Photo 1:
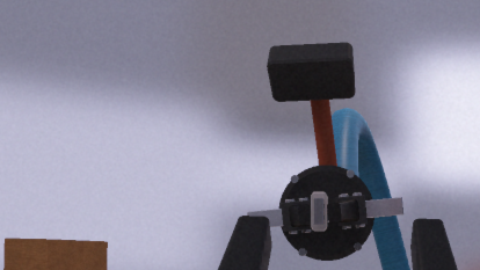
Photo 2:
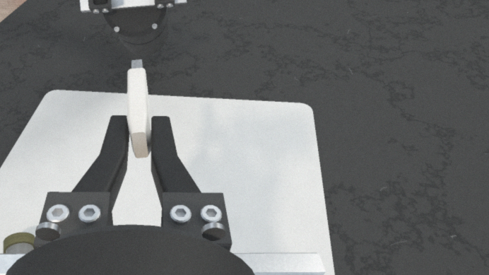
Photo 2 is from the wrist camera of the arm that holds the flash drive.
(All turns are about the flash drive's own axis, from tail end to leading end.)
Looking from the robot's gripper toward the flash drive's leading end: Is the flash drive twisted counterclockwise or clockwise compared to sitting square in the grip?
Counterclockwise
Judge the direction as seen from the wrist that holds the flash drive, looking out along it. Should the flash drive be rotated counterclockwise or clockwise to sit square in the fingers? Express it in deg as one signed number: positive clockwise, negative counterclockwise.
6
